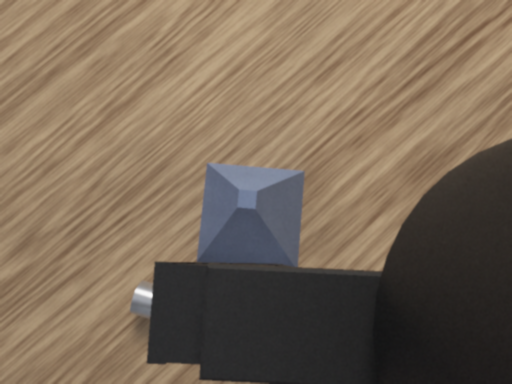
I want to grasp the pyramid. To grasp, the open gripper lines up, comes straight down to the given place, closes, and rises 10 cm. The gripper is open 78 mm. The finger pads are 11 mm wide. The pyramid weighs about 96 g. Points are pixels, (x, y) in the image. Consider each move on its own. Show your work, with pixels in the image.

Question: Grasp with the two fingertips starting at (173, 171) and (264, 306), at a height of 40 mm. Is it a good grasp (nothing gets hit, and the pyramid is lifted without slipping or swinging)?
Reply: Way in: clear.
The fingers overlap it by 20 mm from their tips.
They meet a corner or a slope.
That's too steep for friction to hold.
Answer: No

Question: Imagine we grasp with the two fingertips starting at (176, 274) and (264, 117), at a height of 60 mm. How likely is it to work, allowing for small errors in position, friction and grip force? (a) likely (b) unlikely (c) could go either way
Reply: Way in: clear.
The fingers overlap it by 16 mm from their tips.
They meet a corner or a slope.
That's too steep for friction to hold.
Answer: b

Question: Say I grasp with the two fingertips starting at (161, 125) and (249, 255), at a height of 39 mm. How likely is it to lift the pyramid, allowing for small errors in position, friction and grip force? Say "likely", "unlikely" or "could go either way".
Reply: Way in: clear.
The fingers overlap it by 39 mm from their tips.
They meet a corner or a slope.
That's too steep for friction to hold.
Answer: unlikely

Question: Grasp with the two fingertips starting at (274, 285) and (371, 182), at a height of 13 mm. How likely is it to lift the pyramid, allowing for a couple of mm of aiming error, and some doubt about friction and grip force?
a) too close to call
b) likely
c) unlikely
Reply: Way in: clear.
The fingers overlap it by 10 mm from their tips.
They only catch its edge, so the first finger pushes it aside.
Answer: c

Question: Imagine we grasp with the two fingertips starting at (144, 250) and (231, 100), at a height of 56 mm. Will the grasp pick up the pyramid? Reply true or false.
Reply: Way in: clear.
Between the pads: nothing. They close 9 mm to the side of it.
Answer: false

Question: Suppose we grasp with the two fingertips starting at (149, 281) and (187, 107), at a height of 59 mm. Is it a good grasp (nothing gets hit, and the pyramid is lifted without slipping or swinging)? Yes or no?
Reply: Way in: clear.
Between the pads: nothing. They close 18 mm to the side of it.
Answer: No
